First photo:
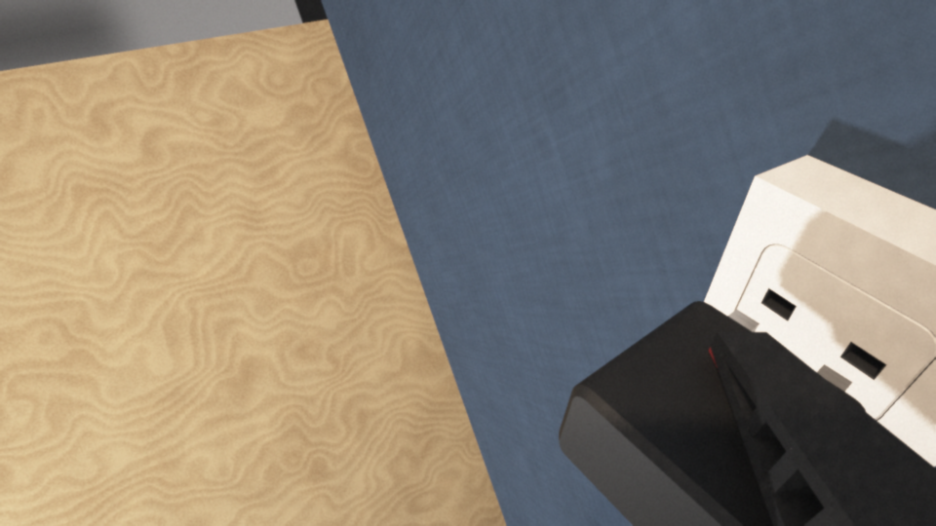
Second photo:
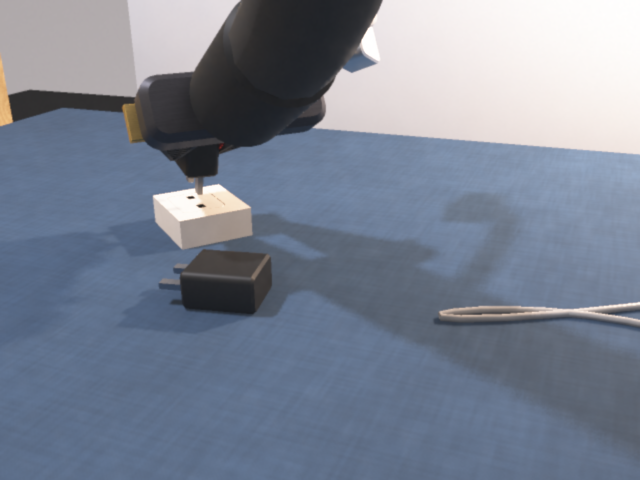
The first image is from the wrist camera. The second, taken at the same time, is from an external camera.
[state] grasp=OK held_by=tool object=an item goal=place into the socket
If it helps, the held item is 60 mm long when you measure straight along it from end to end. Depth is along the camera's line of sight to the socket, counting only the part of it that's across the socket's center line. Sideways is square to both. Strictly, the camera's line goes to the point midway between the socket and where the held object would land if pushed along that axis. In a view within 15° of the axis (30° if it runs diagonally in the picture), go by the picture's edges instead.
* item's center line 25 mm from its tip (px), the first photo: (734, 397)

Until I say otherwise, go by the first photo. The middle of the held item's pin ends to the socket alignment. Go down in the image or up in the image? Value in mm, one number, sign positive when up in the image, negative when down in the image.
0
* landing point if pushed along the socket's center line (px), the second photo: (195, 201)
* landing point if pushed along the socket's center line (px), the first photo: (816, 330)
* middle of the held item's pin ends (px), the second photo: (194, 187)
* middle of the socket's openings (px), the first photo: (817, 331)

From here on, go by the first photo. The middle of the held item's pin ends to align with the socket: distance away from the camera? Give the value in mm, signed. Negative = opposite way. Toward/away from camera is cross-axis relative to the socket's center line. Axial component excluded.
0
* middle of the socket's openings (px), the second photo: (195, 201)
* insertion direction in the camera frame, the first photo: [0.87, -0.33, 0.36]
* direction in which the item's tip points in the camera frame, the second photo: [-0.11, 0.88, 0.47]
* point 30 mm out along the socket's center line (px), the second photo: (192, 162)
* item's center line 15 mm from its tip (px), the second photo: (194, 168)
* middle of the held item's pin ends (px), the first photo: (787, 347)

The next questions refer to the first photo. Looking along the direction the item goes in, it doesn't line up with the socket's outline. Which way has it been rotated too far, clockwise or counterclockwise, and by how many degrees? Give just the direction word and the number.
clockwise 2

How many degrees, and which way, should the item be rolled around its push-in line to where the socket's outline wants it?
2° counterclockwise.

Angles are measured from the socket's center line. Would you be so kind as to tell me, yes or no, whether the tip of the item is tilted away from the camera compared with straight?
Yes

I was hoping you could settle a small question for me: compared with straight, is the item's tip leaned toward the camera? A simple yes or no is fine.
No
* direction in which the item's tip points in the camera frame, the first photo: [0.79, -0.37, 0.49]
